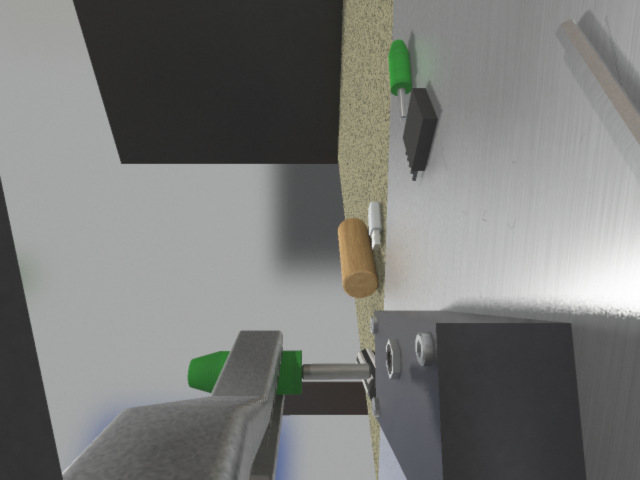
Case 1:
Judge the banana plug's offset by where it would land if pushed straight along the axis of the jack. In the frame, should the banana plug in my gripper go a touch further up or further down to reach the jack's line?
up
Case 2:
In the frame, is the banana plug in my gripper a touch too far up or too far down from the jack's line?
down
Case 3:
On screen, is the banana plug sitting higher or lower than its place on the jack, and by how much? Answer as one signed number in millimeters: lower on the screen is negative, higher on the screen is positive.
-3 mm
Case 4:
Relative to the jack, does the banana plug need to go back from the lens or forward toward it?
Back from the lens, 8 mm.
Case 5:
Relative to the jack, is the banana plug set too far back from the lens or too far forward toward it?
Too far forward toward the lens, 8 mm.
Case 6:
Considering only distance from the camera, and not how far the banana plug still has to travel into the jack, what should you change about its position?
Move it farther from the camera
